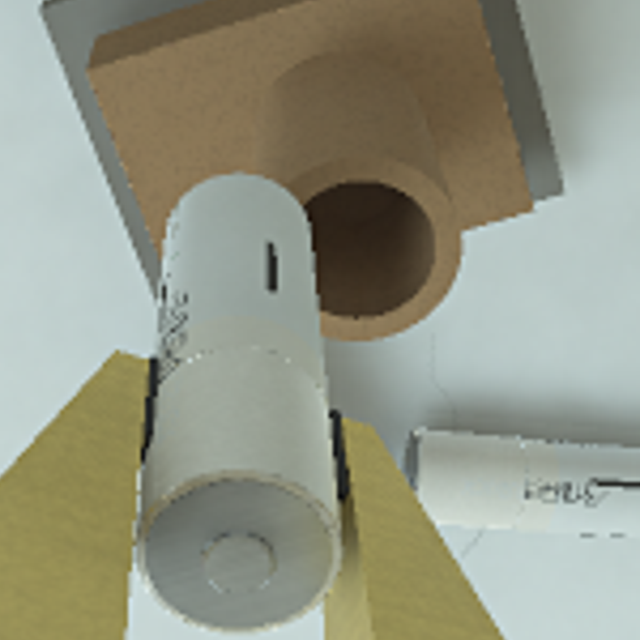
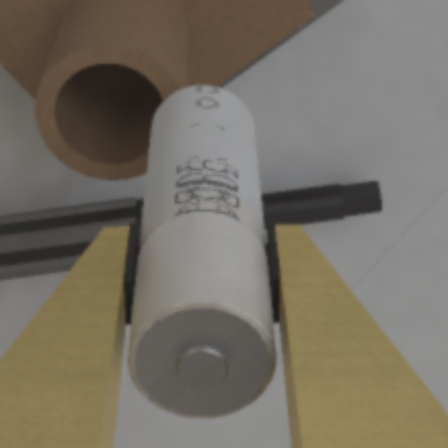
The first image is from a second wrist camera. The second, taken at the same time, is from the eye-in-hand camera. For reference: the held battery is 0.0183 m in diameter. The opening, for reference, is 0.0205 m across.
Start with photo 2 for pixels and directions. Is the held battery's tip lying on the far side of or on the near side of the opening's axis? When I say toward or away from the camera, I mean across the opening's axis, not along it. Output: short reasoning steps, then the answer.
Photo 2: tip at [203, 131], opening at [110, 115]
Photo 1: tip at [238, 239], opening at [360, 251]
Let g be the gap along the axis, d the offset away from photo 2's camera, and s the offset to the right in photo 2
s ≈ 16.9 mm
In photo 2 it looks -0.3 mm out along the axis: 0.43 g + 0.9 d - 0.09 s = -0.3
In photo 1 it looks -4.1 mm out along the axis: 0.44 g - 0.72 d - 0.54 s = -4.1
Solving: g = 7.7 mm, d = -2.3 mm
Answer: near side
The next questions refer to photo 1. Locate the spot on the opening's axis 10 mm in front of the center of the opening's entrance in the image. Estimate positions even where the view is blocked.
[365, 285]
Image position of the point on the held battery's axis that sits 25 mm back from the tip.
[238, 335]
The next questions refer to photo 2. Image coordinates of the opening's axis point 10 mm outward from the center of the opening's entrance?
[105, 139]
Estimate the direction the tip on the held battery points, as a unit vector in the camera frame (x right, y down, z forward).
[-0.02, -0.49, 0.87]
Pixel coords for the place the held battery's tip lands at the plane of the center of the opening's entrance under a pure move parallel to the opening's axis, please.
[203, 113]
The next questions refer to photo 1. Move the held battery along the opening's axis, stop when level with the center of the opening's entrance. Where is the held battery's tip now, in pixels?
[238, 213]
